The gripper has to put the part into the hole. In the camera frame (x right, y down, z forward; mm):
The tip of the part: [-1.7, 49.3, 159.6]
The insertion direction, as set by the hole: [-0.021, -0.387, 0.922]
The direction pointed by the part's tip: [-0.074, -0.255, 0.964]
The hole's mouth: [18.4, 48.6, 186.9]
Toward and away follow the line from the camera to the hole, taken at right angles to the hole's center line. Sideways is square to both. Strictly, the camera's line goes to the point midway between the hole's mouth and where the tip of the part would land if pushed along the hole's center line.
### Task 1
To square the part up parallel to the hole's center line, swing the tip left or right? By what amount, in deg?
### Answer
4 degrees right
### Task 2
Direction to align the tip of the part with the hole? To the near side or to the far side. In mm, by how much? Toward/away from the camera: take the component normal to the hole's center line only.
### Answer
12 mm to the far side
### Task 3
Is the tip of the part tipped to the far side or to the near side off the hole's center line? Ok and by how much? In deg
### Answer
8 degrees to the far side
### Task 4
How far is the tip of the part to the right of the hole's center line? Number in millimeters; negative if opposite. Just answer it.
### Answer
-19
